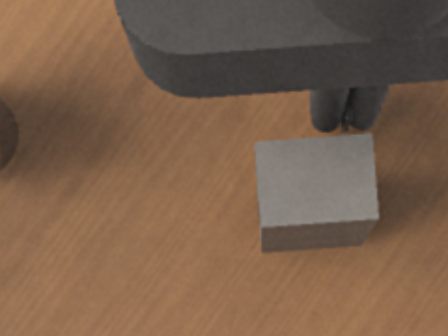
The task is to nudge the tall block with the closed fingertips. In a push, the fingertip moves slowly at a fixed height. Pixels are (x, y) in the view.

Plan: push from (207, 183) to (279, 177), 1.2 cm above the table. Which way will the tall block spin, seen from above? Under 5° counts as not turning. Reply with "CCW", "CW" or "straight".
CW
